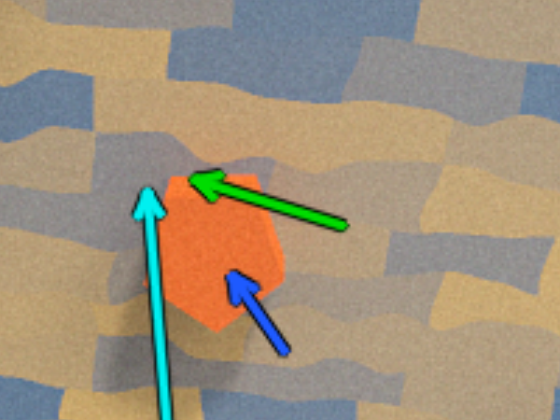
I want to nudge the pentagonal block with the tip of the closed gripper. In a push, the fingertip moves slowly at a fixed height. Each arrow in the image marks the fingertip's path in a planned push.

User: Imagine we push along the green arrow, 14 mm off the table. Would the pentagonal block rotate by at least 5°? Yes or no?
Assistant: Yes

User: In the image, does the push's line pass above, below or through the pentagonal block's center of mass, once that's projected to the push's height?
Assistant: Above it

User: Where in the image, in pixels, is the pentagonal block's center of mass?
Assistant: (214, 247)

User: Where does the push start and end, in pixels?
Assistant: From (342, 225) to (195, 179)
